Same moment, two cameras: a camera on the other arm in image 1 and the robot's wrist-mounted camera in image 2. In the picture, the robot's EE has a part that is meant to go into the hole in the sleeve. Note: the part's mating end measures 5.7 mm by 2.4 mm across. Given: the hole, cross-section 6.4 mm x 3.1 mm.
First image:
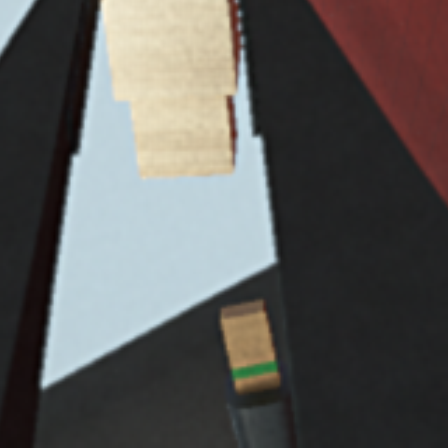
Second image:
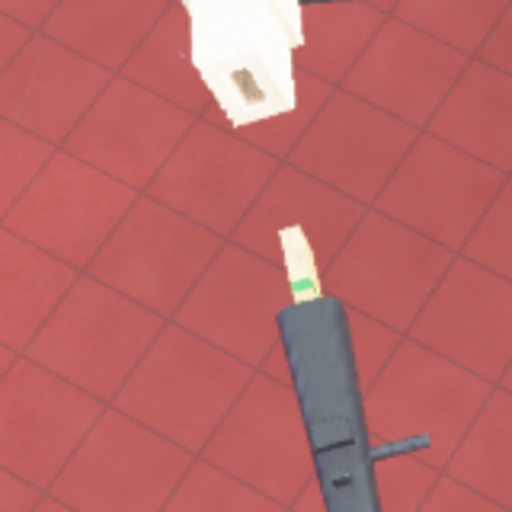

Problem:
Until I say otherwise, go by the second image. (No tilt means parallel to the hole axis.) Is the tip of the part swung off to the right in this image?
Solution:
No.

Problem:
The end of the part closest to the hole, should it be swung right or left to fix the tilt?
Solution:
It should be swung right.

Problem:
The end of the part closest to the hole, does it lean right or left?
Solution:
It leans left.

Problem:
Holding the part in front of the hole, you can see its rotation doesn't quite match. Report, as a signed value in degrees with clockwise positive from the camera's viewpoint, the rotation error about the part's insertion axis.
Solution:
+6 degrees

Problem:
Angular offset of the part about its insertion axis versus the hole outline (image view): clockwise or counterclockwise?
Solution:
clockwise

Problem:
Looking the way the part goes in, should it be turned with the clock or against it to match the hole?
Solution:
Against it

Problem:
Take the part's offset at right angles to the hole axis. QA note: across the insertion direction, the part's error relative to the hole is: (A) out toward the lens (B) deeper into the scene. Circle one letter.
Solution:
B

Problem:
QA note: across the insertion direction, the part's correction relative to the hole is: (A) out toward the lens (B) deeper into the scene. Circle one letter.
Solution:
A

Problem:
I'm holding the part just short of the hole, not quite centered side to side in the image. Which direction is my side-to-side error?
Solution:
Rightward.

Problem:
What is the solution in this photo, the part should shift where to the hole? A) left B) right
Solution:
A

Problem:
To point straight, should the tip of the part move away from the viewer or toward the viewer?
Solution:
away

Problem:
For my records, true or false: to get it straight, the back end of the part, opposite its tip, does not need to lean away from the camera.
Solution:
True
